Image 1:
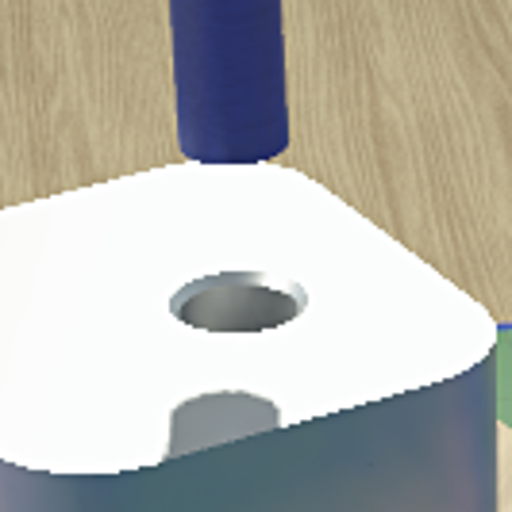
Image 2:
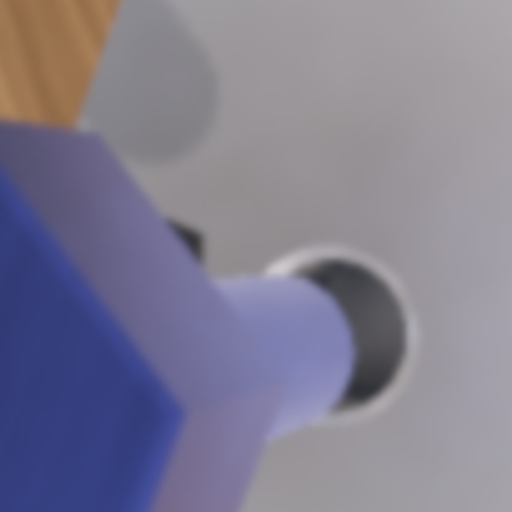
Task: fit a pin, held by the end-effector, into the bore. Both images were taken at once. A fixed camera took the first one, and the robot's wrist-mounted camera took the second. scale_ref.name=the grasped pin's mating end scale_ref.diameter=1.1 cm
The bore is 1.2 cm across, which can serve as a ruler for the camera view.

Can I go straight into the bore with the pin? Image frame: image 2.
Yes. It's lined up and straight, so slide it straight in.

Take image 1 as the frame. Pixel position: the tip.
(233, 142)

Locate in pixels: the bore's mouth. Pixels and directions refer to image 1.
(238, 301)

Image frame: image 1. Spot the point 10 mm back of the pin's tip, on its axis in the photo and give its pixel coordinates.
(228, 49)

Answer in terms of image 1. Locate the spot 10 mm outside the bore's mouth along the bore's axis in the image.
(234, 211)

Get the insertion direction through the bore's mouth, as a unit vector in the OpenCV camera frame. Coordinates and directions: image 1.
[0.02, 0.83, 0.55]

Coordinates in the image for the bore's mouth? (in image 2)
(329, 336)

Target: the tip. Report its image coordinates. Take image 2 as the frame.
(277, 352)

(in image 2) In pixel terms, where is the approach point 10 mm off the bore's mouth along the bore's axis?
(302, 343)

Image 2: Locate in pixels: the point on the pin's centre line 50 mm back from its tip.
(61, 405)

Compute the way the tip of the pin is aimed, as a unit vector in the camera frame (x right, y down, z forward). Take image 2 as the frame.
[0.26, 0.02, 0.97]

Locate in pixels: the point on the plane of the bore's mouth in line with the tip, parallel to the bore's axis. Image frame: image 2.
(326, 338)

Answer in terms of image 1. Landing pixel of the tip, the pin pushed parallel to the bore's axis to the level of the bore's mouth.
(241, 301)
